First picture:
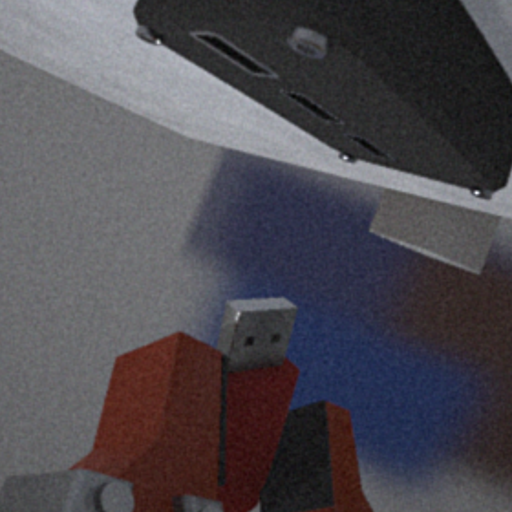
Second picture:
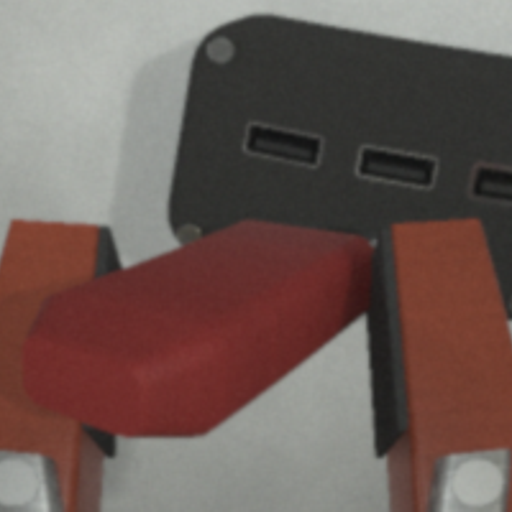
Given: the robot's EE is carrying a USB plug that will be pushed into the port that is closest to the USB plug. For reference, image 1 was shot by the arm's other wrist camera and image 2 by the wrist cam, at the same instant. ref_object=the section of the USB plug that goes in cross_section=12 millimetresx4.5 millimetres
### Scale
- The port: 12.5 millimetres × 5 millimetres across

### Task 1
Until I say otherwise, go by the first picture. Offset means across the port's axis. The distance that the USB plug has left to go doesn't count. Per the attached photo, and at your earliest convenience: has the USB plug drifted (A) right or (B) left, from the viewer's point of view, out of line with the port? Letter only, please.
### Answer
A
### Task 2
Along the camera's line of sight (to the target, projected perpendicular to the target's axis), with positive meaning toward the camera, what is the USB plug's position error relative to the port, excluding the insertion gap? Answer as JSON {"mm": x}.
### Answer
{"mm": -1.5}
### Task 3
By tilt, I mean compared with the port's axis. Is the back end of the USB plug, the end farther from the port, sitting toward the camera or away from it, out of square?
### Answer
Away from it
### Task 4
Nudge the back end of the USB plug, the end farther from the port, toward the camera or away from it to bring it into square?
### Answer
Toward the camera
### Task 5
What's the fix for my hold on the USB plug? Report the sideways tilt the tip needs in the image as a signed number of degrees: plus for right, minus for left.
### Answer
9°
